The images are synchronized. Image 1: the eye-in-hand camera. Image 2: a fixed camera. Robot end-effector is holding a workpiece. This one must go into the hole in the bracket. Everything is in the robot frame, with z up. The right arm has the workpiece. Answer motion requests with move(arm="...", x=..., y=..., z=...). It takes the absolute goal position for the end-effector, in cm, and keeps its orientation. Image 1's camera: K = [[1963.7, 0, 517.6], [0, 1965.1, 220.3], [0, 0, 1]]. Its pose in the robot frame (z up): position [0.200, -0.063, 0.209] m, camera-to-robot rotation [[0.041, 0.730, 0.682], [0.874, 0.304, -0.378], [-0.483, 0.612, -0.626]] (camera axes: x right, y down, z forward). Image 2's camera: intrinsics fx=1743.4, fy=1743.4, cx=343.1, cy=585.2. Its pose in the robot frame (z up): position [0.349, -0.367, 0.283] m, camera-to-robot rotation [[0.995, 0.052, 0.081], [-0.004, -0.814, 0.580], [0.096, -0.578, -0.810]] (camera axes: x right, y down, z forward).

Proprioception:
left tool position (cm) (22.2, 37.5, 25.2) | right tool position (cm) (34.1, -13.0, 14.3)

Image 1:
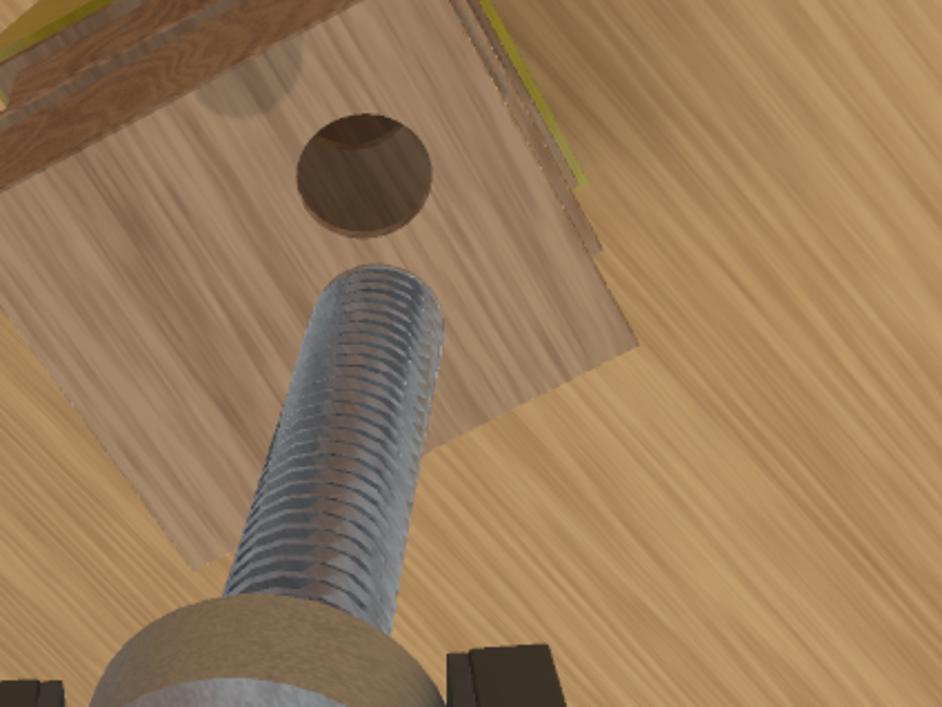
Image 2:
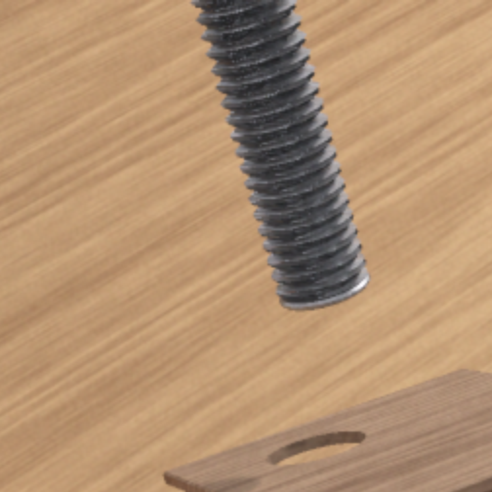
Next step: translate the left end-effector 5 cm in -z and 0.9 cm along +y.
move(arm="left", x=22.2, y=38.4, z=20.2)
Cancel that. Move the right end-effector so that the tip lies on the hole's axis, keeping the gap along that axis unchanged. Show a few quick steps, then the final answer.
Now at (34.1, -13.0, 14.3)
Move by (-0.7, -0.1, -0.2)
x: 34.1 - 0.7 = 33.4
y: -13.0 - 0.1 = -13.1
z: 14.3 - 0.2 = 14.1
Answer: move(arm="right", x=33.4, y=-13.1, z=14.1)
